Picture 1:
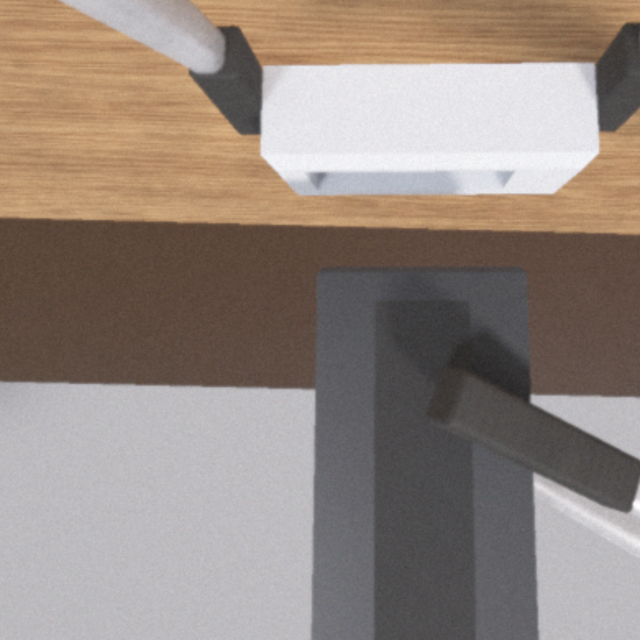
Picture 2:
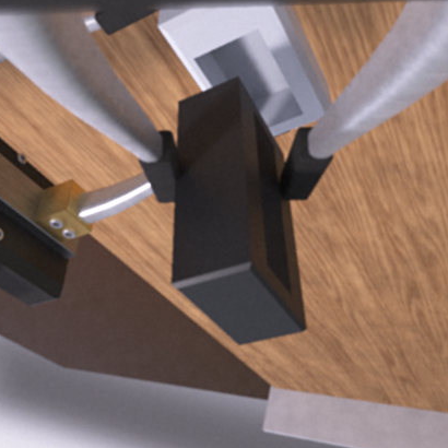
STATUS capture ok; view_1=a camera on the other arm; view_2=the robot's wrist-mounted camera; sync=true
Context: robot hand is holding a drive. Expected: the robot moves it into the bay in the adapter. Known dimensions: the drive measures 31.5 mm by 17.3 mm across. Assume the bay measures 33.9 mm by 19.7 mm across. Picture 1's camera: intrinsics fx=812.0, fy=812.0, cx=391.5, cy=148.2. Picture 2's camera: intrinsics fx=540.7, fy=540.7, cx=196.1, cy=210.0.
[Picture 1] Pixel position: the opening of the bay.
(409, 181)
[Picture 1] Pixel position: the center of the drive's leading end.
(420, 269)
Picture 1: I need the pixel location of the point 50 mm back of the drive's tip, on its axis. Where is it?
(422, 607)
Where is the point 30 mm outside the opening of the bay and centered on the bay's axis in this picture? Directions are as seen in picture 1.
(411, 361)
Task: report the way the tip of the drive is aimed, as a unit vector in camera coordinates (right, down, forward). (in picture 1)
[0.00, -0.98, 0.19]
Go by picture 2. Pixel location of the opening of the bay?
(251, 87)
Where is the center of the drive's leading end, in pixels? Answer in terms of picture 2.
(233, 127)
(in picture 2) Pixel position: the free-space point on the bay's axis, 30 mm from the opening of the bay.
(256, 162)
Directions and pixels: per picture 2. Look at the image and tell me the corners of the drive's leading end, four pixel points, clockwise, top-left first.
(182, 100), (236, 77), (279, 151), (231, 168)
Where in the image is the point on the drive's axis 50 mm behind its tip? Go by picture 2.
(242, 283)
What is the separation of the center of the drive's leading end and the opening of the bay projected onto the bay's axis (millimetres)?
15 mm
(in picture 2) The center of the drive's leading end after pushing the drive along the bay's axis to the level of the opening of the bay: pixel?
(232, 91)
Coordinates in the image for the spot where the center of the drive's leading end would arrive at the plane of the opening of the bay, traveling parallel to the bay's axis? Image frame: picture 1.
(419, 175)
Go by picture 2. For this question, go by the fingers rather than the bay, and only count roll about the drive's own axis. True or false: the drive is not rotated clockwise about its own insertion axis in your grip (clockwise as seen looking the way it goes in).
True
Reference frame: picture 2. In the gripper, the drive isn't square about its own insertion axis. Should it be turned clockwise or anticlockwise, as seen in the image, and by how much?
clockwise, 26°
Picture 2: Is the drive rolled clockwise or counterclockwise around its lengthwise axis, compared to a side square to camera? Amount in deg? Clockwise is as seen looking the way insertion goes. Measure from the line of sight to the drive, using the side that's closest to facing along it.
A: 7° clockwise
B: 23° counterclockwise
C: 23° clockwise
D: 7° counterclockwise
B
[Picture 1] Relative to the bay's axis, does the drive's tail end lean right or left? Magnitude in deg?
0°
